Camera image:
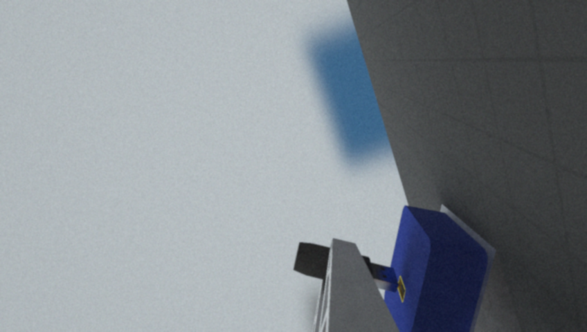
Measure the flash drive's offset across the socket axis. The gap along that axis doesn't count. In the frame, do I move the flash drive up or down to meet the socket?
down

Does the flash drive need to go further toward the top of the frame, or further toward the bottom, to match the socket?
Further toward the bottom

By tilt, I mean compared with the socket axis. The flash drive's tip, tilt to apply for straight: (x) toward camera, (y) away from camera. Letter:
x

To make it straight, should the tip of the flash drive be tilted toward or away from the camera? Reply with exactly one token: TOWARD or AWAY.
TOWARD

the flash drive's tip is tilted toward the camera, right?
no
